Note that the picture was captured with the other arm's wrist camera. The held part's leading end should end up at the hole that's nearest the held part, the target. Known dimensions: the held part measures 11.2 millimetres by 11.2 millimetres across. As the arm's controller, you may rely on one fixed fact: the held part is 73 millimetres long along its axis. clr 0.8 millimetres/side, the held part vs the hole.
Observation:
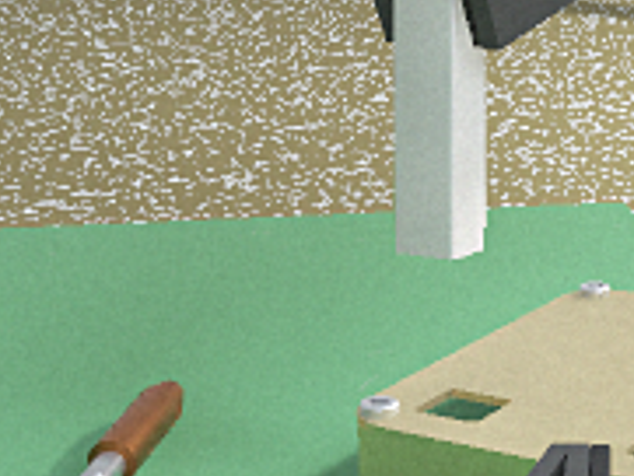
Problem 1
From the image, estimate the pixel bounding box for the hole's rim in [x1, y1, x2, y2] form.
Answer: [411, 388, 513, 423]

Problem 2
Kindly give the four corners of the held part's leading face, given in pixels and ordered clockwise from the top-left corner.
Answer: (393, 252), (428, 241), (485, 248), (452, 260)

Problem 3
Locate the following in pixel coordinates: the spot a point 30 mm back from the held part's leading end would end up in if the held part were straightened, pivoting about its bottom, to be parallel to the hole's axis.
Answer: (437, 71)

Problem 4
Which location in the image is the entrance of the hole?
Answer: (463, 405)

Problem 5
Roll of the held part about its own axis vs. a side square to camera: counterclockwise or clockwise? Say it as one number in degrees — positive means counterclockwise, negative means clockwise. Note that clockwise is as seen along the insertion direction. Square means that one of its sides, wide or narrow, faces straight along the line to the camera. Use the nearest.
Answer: -30

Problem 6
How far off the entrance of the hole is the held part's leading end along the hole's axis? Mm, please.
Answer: 27.5 mm

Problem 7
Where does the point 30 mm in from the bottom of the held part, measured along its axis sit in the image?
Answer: (440, 70)

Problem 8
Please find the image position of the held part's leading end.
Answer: (440, 250)

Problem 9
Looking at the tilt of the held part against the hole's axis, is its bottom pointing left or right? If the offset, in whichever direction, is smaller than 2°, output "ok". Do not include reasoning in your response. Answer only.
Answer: ok

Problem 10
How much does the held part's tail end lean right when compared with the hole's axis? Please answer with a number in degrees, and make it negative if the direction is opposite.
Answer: 1

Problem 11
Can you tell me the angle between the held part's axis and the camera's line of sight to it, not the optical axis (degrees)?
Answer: 78°

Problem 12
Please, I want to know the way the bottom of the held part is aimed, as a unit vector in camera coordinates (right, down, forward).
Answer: [-0.04, 0.97, 0.26]

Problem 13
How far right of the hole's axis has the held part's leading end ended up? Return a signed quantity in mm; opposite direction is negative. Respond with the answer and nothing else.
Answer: -3.5

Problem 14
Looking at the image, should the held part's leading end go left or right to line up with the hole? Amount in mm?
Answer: Right, 3.5 mm

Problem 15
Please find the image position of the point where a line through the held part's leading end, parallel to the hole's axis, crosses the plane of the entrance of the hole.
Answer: (442, 403)

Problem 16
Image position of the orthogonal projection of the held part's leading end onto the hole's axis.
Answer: (461, 252)
